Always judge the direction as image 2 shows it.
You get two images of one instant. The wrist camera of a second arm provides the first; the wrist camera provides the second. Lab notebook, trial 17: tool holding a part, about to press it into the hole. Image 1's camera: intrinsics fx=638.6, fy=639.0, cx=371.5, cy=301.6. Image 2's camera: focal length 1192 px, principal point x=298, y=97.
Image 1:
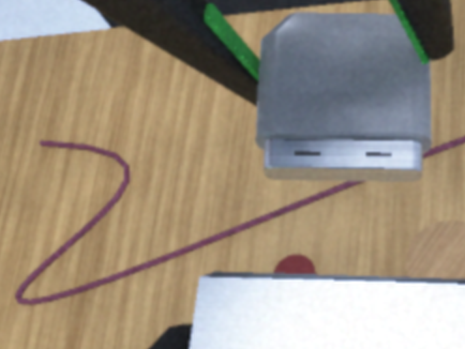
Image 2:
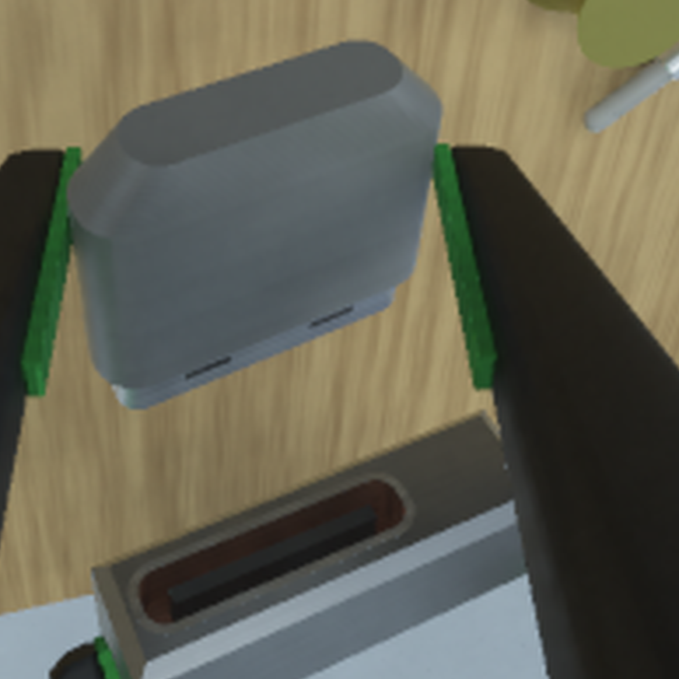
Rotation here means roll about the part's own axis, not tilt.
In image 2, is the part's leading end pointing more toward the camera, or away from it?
Away

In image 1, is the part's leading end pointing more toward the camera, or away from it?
Toward

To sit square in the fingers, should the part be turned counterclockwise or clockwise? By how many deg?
Clockwise, 26°
